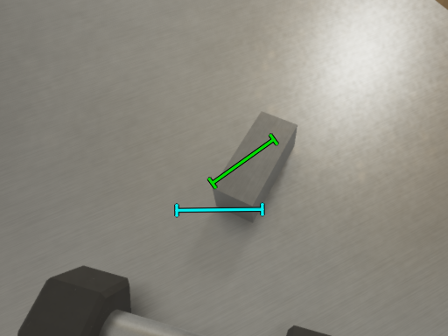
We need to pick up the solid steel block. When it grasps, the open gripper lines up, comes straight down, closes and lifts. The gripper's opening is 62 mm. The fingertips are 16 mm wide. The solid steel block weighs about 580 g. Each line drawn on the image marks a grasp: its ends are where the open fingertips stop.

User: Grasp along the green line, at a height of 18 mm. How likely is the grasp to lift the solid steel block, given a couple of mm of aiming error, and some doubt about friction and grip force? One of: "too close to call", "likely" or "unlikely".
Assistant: unlikely
